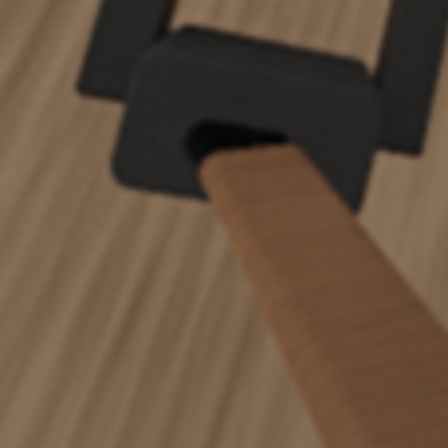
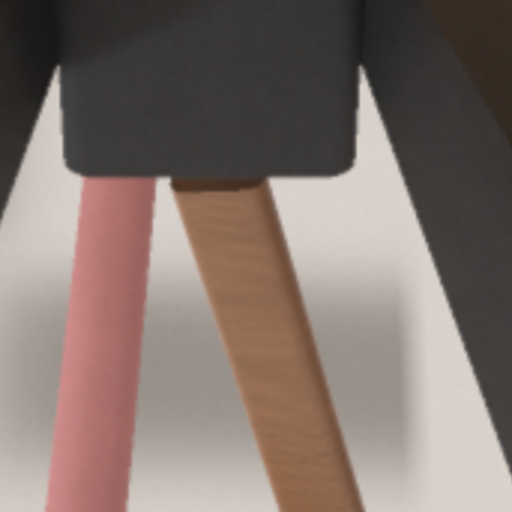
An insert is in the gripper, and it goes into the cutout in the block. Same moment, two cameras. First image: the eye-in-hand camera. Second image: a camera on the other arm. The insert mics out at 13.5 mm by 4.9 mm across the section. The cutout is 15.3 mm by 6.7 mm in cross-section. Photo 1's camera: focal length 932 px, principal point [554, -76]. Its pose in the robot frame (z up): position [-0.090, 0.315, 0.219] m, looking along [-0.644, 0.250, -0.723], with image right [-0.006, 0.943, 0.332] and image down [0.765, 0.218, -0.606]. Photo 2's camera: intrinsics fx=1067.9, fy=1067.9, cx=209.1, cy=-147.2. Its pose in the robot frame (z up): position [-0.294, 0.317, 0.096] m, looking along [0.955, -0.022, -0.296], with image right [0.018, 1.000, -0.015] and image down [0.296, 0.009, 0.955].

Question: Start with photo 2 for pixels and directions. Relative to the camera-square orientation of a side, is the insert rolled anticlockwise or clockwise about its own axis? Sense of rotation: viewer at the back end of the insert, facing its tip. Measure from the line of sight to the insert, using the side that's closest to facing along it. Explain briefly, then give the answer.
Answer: Across its tip, its midline runs from [170, 180] to [266, 176]
Square to the camera, that would run from [169, 195] to [265, 162]
So it's rolled about 24° anticlockwise
=> anticlockwise
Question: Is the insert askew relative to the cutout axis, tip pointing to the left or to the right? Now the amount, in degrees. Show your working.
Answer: Tip at [217, 178]
50 mm back along its center line: [299, 440]
If it were straight, that would be at [216, 452]
The difference has a component of 83.2 px to the right
At about 6.68 px/mm, that's 83.2 / 6.68 = 12.5 mm
Its back end leans asin(12.5 / 50) = 14° that way, so its tip points to the left
=> 14° left
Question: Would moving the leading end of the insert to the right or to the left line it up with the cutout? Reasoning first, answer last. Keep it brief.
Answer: Tip at [217, 178], cutout at [200, 123]
Gap along the axis ≈ 8.7 mm
Pushed straight in, it lands at [217, 124]
Its miss has a component of 17.8 px to the right
Scale that way ≈ 7.71 px/mm
Offset = 17.8 / 7.71 = 2.3 mm
=> left
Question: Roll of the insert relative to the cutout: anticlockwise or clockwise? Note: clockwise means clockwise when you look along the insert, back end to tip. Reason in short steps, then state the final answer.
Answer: Across its tip, its midline runs from [170, 180] to [266, 176]
Matched to the cutout, that would run from [169, 189] to [266, 168]
So it's rolled about 14° anticlockwise
=> anticlockwise
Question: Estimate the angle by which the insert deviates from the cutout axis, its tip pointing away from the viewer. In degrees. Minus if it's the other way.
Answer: -1
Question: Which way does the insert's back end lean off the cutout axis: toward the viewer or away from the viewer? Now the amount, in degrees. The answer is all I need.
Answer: 1° away
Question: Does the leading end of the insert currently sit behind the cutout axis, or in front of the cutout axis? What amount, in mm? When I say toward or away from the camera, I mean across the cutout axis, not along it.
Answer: 0.1 mm in front
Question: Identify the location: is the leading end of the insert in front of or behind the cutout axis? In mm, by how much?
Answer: 0.1 mm in front
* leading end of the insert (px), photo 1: [253, 167]
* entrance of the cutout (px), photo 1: [240, 149]
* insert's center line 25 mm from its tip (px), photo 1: [297, 236]
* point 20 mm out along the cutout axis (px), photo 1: [228, 189]
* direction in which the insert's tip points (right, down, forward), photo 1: [-0.48, -0.08, 0.88]
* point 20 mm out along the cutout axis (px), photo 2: [200, 246]
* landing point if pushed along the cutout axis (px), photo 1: [257, 151]
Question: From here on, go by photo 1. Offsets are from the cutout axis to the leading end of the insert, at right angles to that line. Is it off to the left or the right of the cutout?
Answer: right
